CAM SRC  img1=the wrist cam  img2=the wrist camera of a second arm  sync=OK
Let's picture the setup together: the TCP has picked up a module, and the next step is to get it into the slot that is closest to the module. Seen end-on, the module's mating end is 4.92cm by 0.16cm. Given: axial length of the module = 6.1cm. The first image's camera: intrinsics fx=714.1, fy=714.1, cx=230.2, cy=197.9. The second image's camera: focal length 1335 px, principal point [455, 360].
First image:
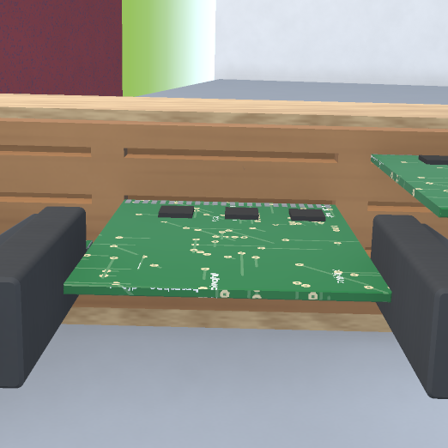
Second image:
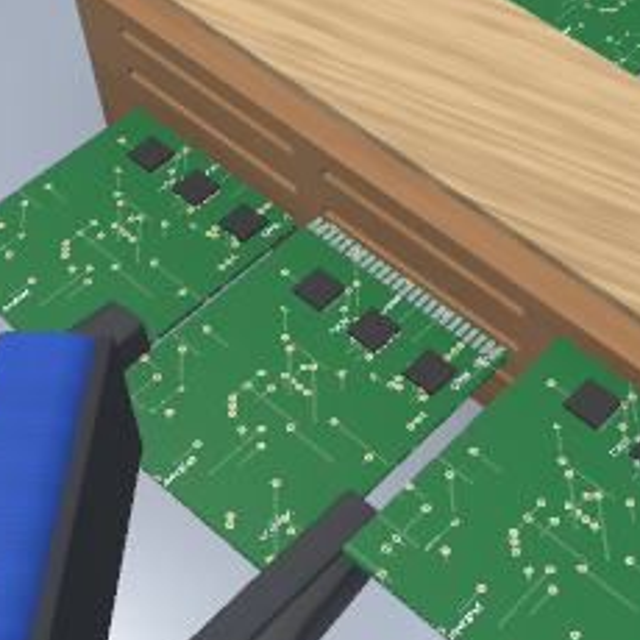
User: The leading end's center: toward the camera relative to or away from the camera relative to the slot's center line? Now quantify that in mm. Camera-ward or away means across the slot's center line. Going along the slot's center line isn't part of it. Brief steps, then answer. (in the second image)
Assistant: The second image: leading end at [412, 283], slot at [417, 277]
The first image: leading end at [229, 205], slot at [229, 202]
Let g be the gap along the axis, d the offset away from the second image's camera, and s the offset downward in the second image
s ≈ 0.1 mm
In the second image it looks 1.6 mm out along the axis: 0.88 g + 0.47 d = 1.6
In the first image it looks 0.6 mm out along the axis: 0.21 g + 0.87 d + 0.44 s = 0.6
Solving: g = 1.7 mm, d = 0.2 mm
Answer: 0.2 mm away
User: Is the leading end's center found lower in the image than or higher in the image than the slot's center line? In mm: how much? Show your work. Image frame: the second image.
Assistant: Leading end at [412, 283], slot at [417, 277]
Gap along the axis ≈ 1.7 mm
Pushed straight in, it lands at [417, 278]
Its miss has a component of 0.6 px down in the image
Scale that way ≈ 5.22 px/mm
Offset = 0.6 / 5.22 = 0.1 mm
Answer: 0.1 mm lower
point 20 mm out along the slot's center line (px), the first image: [229, 222]
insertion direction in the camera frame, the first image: [0.00, -0.21, 0.98]
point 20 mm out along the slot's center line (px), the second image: [346, 340]
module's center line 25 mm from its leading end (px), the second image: [321, 363]
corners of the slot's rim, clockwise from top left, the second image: [323, 206], [519, 345], [518, 352], [323, 213]
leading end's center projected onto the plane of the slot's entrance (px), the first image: [229, 203]
